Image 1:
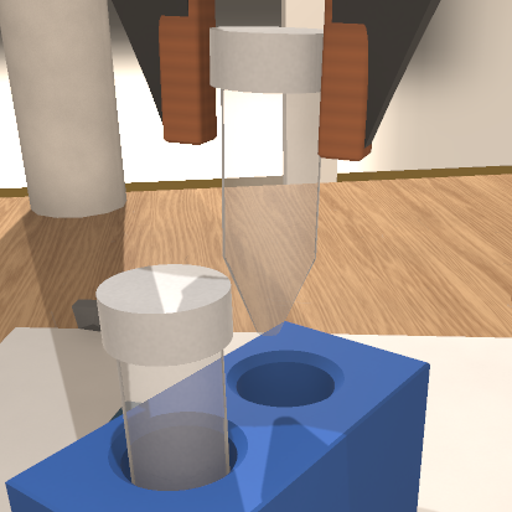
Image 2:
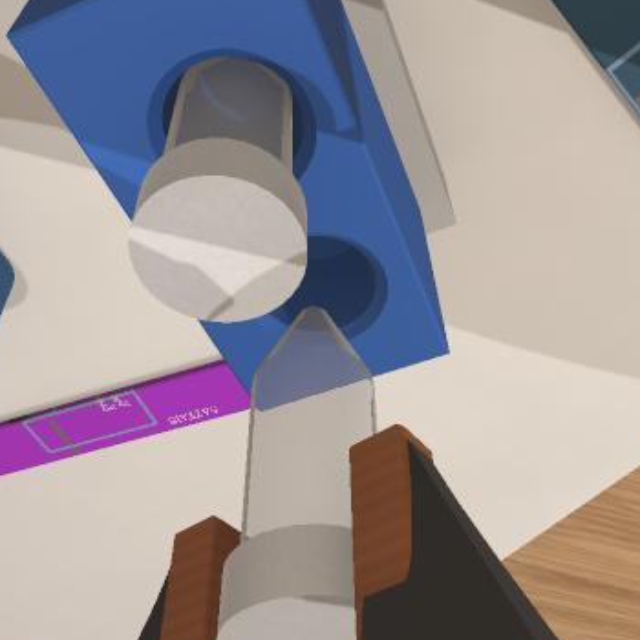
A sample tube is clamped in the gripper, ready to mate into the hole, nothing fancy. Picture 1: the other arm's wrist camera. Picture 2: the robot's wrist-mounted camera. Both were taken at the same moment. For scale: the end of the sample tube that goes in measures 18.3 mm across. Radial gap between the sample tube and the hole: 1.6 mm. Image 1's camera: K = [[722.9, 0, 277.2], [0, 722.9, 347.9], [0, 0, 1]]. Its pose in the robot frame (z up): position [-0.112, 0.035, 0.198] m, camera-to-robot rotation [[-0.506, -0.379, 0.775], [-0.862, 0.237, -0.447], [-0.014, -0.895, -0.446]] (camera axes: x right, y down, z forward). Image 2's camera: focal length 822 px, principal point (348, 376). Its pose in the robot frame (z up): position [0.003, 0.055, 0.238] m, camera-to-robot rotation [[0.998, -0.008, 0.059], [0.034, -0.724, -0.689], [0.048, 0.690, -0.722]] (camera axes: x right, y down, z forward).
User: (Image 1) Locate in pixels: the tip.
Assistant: (267, 331)
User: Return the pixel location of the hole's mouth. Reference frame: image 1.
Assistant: (285, 376)
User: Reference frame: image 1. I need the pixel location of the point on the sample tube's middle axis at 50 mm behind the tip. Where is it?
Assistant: (273, 71)
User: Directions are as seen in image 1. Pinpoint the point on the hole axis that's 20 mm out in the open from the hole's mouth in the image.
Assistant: (284, 290)
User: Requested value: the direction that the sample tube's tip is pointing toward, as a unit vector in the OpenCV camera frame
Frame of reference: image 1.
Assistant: [-0.02, 0.89, 0.45]
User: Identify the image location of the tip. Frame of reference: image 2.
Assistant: (313, 317)
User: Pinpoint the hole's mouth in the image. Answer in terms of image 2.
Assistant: (316, 292)
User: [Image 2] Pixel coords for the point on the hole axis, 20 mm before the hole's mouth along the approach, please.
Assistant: (319, 369)
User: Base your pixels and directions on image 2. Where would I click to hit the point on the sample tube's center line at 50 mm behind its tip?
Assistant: (312, 591)
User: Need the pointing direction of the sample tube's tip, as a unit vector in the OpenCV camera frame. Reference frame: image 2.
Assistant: [-0.03, -0.71, 0.70]
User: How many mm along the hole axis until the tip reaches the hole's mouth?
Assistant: 12.3 mm
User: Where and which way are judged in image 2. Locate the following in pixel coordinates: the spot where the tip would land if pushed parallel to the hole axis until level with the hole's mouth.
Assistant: (312, 272)
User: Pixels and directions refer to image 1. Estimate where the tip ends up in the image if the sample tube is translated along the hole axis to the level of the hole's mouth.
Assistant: (269, 383)
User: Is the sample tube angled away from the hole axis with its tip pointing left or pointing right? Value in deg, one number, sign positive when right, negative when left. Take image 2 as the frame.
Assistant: 1
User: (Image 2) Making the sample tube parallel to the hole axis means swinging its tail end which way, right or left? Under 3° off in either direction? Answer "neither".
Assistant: neither
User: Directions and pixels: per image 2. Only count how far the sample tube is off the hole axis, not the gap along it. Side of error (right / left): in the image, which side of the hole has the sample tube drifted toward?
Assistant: Left
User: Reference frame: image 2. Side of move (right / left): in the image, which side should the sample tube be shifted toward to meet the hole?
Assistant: Right
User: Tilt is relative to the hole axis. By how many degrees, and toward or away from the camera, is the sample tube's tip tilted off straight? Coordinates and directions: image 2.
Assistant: 2 degrees, toward the camera.
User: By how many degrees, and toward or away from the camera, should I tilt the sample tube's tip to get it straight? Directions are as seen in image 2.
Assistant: 2 degrees, away from the camera.
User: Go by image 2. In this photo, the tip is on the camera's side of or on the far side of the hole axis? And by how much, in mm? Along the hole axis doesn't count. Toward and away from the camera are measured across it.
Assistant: camera's side, 4.6 mm
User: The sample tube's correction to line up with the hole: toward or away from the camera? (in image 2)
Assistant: Away
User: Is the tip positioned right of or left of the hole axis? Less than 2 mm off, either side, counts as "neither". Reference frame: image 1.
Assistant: left
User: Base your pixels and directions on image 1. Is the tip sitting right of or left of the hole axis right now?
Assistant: left
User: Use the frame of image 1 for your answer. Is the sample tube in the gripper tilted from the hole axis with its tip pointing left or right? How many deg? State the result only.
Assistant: left, 2°
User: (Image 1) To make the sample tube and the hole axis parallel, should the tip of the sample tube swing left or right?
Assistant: right
